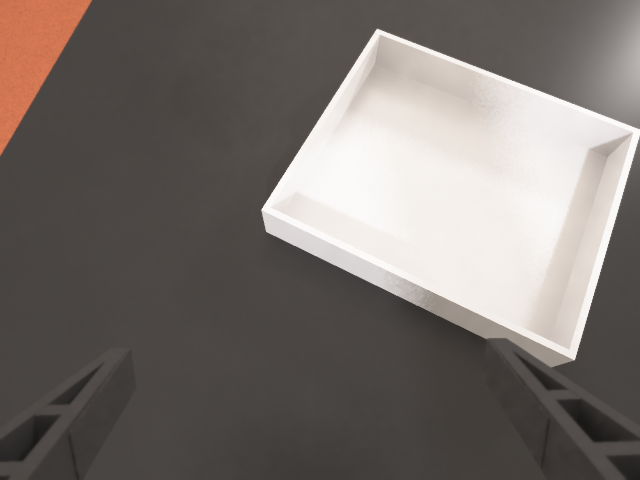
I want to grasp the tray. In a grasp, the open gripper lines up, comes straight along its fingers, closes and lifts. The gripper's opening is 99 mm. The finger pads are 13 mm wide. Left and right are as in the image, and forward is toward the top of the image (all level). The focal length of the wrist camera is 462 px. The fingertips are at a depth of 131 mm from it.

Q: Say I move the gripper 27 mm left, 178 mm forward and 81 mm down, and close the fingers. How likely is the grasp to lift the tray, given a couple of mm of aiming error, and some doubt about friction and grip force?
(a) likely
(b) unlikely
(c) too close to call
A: b

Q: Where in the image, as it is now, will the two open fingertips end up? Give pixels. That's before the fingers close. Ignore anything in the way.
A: (183, 78) and (350, 76)

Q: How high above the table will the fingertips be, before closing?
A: 62 mm
